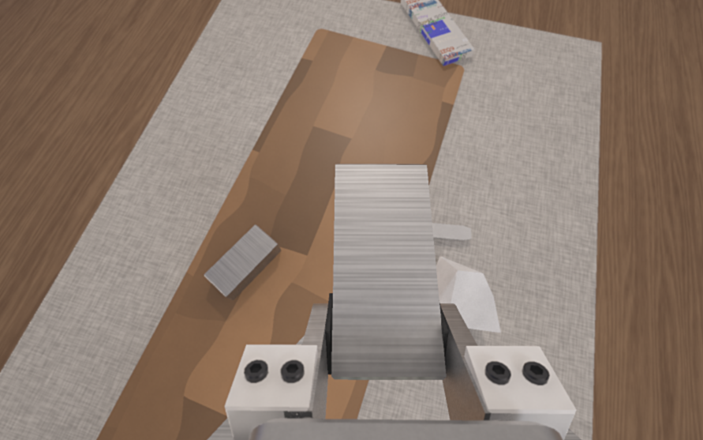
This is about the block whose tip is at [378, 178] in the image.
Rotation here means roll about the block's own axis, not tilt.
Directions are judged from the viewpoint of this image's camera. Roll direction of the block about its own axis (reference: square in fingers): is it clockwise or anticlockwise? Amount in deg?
2 degrees clockwise
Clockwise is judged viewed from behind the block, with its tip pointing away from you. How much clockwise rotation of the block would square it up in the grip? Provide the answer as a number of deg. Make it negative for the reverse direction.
-2
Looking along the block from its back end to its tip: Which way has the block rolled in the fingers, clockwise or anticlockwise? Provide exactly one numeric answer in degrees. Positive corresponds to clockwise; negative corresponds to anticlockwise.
2
